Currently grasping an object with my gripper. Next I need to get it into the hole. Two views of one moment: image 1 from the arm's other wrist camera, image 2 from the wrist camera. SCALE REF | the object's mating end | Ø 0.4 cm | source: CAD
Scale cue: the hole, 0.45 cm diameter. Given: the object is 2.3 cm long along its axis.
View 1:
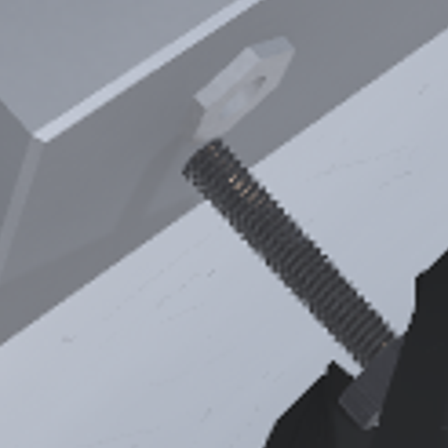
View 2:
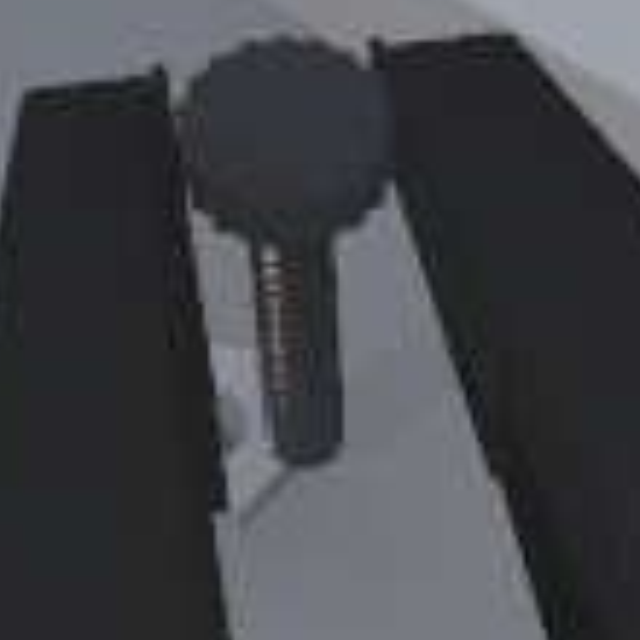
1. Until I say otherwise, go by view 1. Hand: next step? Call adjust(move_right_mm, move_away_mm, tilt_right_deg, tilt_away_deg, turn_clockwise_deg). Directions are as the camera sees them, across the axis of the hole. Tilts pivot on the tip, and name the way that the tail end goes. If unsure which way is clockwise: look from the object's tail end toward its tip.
adjust(5.3, 0.7, 0, 0, 0)
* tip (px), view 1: (201, 156)
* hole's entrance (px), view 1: (242, 97)
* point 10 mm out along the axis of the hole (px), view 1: (332, 194)
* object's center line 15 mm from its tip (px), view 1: (335, 303)
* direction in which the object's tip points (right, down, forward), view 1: [-0.67, -0.74, 0.09]
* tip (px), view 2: (304, 435)
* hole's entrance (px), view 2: (204, 423)
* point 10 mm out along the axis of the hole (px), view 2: (191, 298)
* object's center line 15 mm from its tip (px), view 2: (292, 241)
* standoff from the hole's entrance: 1.3 mm
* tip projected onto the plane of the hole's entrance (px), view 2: (305, 451)
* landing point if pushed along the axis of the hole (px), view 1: (189, 143)
